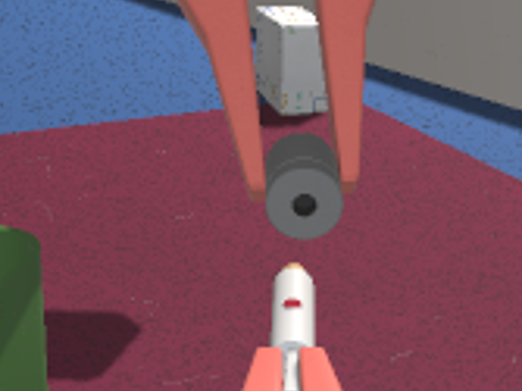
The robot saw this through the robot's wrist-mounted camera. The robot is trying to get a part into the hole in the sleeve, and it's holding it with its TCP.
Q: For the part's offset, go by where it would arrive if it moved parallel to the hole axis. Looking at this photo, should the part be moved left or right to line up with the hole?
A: It should be moved right.

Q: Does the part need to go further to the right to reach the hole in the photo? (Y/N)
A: Y

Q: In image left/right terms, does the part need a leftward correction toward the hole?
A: No

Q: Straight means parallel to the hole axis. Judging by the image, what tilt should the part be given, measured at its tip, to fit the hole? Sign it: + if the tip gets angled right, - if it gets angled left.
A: -2°

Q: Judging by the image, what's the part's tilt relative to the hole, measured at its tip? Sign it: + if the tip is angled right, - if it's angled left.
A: 2°

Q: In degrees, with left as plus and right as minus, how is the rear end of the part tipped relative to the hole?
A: +2°
